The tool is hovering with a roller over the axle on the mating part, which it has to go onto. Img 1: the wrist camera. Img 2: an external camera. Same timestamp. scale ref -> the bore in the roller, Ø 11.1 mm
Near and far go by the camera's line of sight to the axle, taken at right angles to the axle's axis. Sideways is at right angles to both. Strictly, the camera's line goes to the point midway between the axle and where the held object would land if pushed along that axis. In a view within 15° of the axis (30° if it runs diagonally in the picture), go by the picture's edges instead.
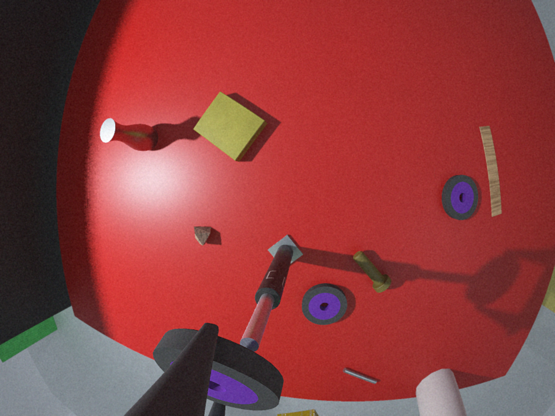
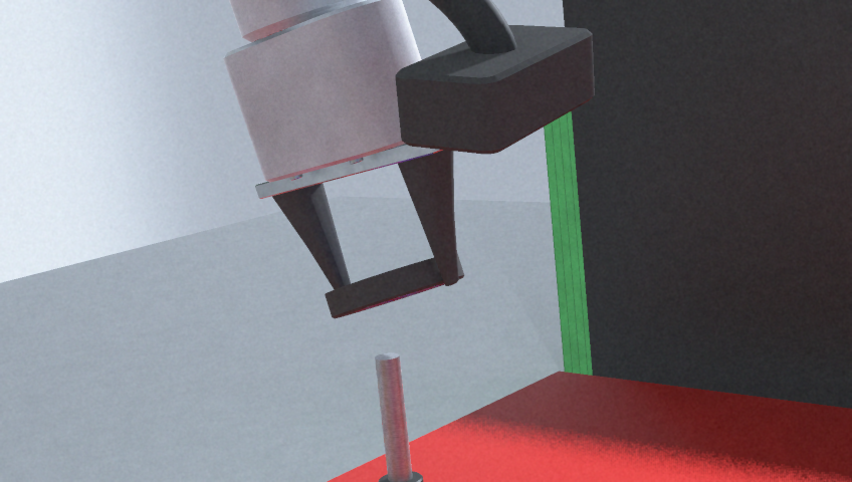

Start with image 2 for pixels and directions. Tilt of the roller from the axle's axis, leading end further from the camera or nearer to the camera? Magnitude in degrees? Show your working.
If it were straight, the roller would be seen about 77° from end-on
It's seen about 91° from end-on
Its tail end leans 91 - 77 = 14° further from the camera, so its leading end points nearer to the camera
=> nearer, 14 degrees
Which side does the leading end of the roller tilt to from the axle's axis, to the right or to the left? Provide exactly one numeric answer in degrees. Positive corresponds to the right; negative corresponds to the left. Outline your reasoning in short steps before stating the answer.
Leading end at [399, 298]
10 mm back along its center line: [391, 273]
If it were straight, that would be at [396, 272]
The difference has a component of 5.2 px to the left
At about 2.66 px/mm, that's 5.2 / 2.66 = 2.0 mm
Its tail end leans asin(2.0 / 10) = 12° that way, so its leading end points to the right
=> 12
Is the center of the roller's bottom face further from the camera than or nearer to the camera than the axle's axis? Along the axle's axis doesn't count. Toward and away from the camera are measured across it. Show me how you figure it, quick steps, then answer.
Image 2: leading end at [399, 298], axle at [387, 356]
Image 1: leading end at [220, 366], axle at [249, 345]
Let g be the gap along the axis, d the offset away from image 2's camera, and s the offset to the right in image 2
s ≈ 6.8 mm
In image 2 it looks 21.2 mm out along the axis: 0.97 g + 0.26 d = 21.2
In image 1 it looks -7.4 mm across the axis (right is positive): -0.55 d - 0.83 s = -7.4
Solving: g = 21.0 mm, d = 3.2 mm
=> further
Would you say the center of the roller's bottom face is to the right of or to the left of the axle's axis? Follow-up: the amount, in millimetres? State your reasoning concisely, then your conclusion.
Leading end at [399, 298], axle at [387, 356]
Gap along the axis ≈ 21.2 mm
Pushed straight on, it lands at [404, 352]
Its miss has a component of 18.1 px to the right
Scale that way ≈ 2.64 px/mm
Offset = 18.1 / 2.64 = 6.9 mm
=> right, 6.9 mm
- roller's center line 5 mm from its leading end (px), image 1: [216, 376]
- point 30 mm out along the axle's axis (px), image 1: [230, 389]
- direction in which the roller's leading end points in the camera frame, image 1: [0.20, -0.40, 0.89]
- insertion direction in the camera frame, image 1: [0.14, -0.11, 0.98]
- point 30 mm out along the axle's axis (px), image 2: [378, 279]
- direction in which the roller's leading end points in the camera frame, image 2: [0.30, 0.95, -0.06]
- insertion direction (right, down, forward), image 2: [0.10, 0.98, 0.18]
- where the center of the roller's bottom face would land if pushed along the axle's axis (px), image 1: [235, 337]
